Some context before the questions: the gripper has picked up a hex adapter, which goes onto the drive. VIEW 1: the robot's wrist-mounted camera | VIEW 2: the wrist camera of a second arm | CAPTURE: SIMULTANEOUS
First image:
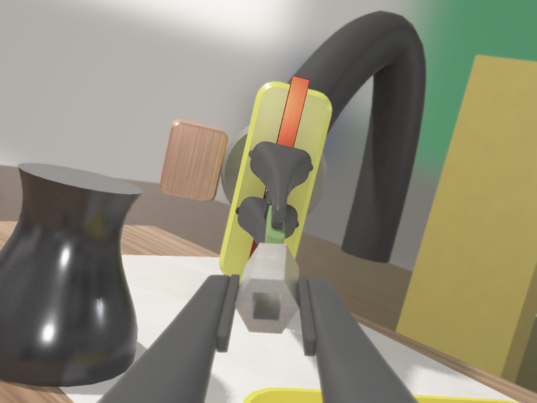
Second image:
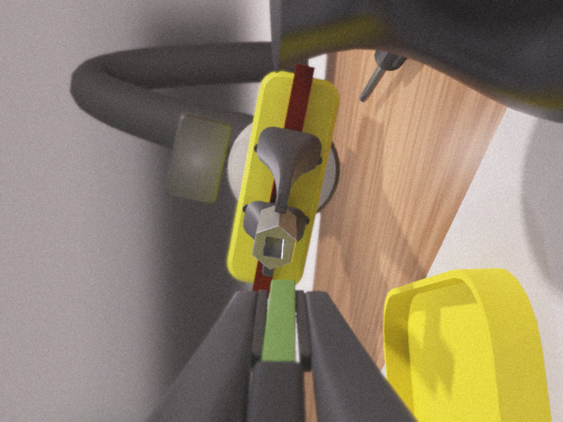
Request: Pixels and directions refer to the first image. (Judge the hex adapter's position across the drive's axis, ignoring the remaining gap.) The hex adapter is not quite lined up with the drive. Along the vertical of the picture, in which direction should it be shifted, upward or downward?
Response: Downward
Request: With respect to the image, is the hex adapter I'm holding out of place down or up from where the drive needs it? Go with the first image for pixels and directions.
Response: up
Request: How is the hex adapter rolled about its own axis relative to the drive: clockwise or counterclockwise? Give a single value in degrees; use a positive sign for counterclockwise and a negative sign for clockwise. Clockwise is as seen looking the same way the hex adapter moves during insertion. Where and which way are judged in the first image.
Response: 11
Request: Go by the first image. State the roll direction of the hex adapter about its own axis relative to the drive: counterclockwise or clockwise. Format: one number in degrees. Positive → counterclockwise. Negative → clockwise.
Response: 11
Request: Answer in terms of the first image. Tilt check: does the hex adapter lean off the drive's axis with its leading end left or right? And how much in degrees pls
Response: Right, 2°
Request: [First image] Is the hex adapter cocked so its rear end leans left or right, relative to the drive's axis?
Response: Left
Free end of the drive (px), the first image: [274, 243]
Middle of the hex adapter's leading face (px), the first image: [272, 265]
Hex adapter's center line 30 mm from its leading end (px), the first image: [266, 302]
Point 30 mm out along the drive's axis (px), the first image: [274, 269]
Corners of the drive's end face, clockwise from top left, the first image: [269, 235], [283, 238], [280, 251], [266, 248]
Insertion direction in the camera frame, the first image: [0.01, -0.19, 0.98]
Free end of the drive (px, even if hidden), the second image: [283, 290]
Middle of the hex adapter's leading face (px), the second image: [274, 247]
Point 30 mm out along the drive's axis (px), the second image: [284, 259]
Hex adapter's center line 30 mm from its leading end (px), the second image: [276, 224]
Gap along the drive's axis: 38.9 mm
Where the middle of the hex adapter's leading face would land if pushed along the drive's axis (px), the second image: [269, 284]
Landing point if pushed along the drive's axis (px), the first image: [273, 232]
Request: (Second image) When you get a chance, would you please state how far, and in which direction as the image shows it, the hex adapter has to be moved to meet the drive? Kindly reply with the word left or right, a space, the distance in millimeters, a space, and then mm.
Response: right 3.8 mm
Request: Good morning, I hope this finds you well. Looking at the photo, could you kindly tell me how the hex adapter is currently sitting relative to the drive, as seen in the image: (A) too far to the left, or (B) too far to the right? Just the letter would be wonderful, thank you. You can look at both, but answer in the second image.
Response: A
